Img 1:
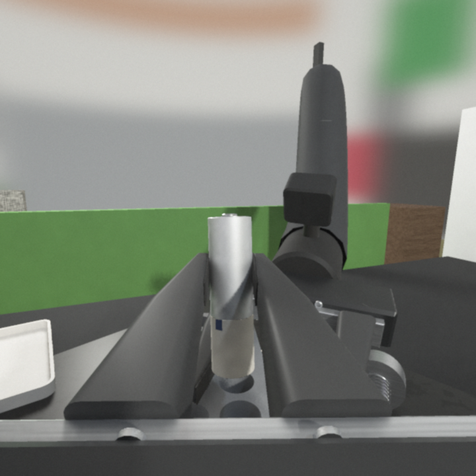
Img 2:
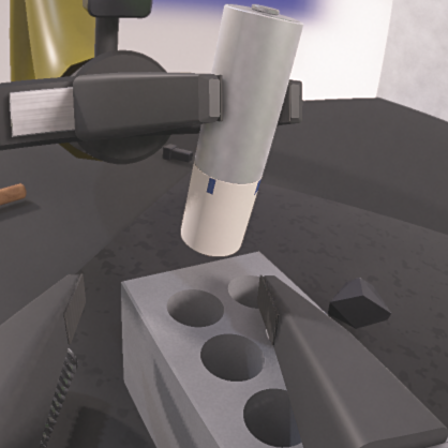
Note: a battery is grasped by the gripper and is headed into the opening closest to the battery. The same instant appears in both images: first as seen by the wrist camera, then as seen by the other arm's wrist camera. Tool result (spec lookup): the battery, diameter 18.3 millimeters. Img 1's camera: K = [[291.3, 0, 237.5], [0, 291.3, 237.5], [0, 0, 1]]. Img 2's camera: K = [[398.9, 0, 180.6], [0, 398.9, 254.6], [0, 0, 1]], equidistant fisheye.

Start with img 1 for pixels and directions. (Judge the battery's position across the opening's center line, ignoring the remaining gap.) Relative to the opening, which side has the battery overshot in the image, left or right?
Left
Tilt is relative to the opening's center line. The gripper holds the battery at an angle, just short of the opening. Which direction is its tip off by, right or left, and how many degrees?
Right, 2 degrees
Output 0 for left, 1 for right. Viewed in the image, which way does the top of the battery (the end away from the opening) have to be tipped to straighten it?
1
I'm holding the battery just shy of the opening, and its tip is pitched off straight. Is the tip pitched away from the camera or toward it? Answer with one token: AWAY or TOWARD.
TOWARD
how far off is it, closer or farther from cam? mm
closer, 2.0 mm
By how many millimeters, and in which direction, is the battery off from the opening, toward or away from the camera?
2.0 mm toward the camera
